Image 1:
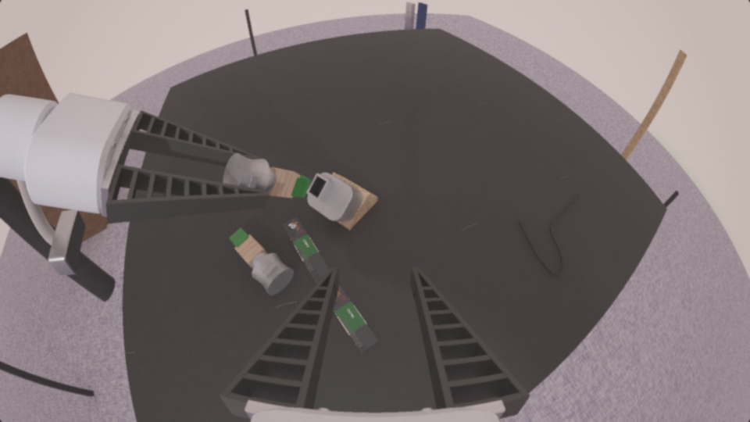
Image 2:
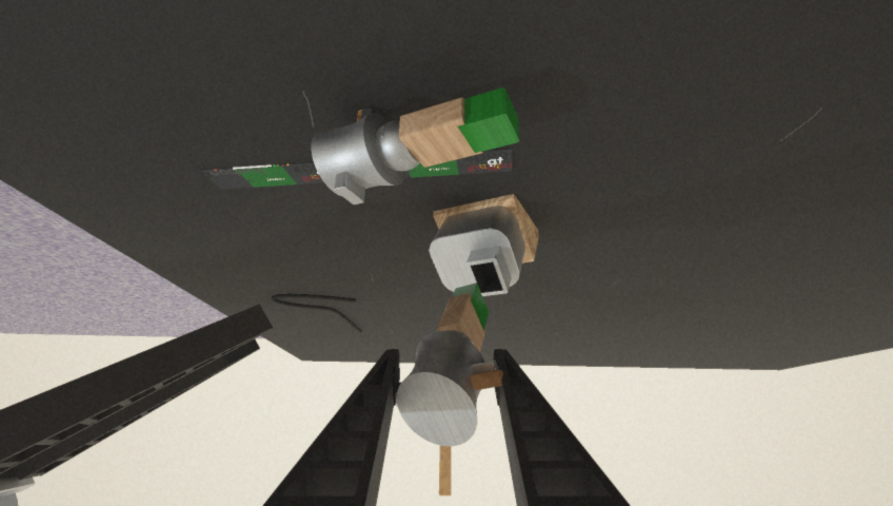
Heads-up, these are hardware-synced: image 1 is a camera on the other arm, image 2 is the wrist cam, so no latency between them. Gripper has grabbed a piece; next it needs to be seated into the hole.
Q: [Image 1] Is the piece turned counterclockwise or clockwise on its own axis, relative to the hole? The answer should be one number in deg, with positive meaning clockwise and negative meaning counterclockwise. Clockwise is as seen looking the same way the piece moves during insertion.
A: -4
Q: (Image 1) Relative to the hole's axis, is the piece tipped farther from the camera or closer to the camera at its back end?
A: Farther
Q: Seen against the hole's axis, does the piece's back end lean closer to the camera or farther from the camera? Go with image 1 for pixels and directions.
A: Farther
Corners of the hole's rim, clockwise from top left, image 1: [317, 175], [326, 181], [317, 198], [308, 192]
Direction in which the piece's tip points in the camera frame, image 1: [0.49, 0.04, 0.87]
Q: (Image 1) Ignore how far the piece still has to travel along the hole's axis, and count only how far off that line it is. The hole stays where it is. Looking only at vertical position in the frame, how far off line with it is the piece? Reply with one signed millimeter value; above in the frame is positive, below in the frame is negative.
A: -4.0 mm
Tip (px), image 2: [472, 299]
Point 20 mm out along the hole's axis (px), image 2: [479, 298]
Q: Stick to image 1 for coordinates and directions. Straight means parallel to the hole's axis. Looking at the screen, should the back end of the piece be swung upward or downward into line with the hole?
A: upward
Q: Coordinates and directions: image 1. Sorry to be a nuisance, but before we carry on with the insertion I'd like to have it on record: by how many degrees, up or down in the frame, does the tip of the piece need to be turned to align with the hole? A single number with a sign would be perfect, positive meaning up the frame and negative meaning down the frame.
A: -6°
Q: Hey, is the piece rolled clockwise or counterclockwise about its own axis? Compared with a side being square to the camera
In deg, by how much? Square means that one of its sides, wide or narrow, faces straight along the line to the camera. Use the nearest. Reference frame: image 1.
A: Clockwise, 16°
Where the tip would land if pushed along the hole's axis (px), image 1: [317, 190]
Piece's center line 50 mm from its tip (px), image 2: [454, 354]
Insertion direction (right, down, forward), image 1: [0.34, 0.10, 0.93]
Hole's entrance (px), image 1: [317, 186]
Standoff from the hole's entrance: 24.8 mm
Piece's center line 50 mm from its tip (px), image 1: [265, 180]
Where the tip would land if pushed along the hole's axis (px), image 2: [481, 273]
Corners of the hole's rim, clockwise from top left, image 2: [469, 265], [493, 261], [503, 290], [480, 293]
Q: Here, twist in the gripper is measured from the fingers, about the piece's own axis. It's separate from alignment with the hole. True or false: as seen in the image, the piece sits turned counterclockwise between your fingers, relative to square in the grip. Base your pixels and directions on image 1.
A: True
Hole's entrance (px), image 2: [486, 278]
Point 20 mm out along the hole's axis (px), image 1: [307, 183]
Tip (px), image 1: [304, 186]
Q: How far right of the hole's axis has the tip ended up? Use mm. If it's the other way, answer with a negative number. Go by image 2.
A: -3.7
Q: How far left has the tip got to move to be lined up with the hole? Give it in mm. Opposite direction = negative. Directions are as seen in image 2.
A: -3.7
